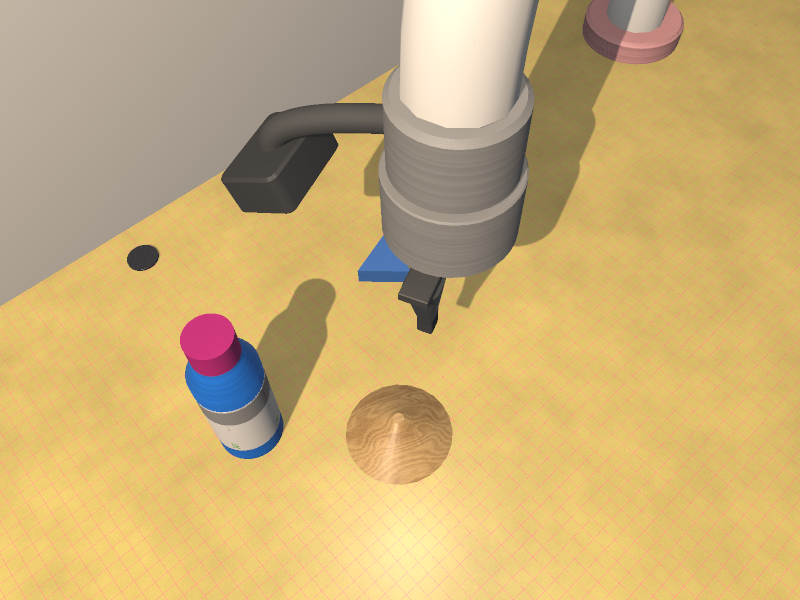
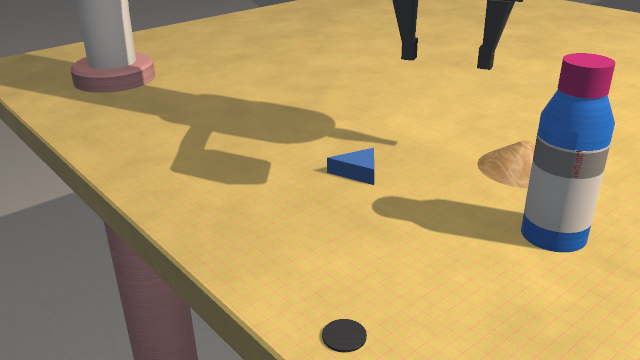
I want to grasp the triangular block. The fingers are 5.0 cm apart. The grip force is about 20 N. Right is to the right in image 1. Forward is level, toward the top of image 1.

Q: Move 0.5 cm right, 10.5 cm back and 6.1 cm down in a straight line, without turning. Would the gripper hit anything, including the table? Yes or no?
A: No
